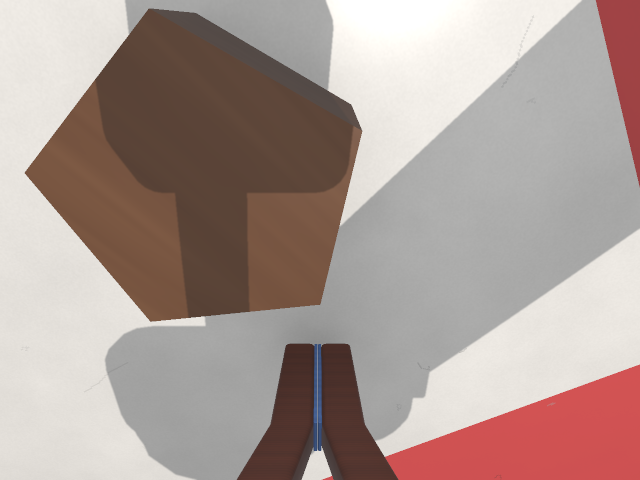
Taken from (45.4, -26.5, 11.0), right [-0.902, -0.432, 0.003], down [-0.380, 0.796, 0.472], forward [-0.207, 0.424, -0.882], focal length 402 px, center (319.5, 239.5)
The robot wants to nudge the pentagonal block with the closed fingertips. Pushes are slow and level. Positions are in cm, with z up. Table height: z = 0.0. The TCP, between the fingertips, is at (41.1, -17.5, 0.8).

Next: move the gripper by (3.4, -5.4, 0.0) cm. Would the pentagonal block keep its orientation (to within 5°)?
No

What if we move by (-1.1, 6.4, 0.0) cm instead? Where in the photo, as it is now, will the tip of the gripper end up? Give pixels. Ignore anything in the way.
(274, 468)

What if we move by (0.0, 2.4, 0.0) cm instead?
(289, 401)
